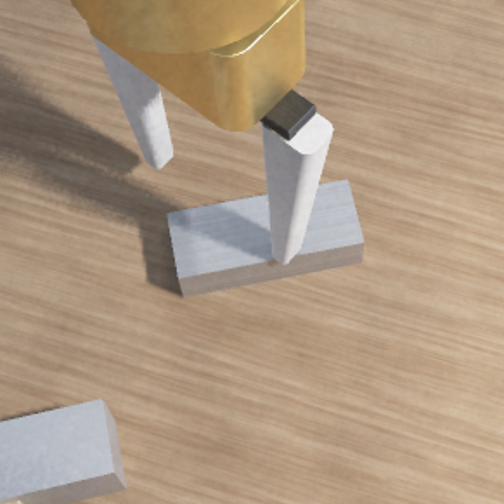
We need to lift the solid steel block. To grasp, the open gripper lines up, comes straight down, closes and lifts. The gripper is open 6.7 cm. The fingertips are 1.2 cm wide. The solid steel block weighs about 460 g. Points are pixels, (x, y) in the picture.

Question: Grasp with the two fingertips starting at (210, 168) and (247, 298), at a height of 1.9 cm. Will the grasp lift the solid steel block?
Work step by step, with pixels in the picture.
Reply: Way in: clear.
The fingers overlap it by 0.3 cm from their tips.
Width at the pads: 3.3 cm
Once gripped, the pads press on it about 5° from head-on.
Weight: about 460 g
Center of mass: (266, 238), 1.6 cm horizontally from the middle of where it's gripped
The pads can hold that.
Answer: Yes.
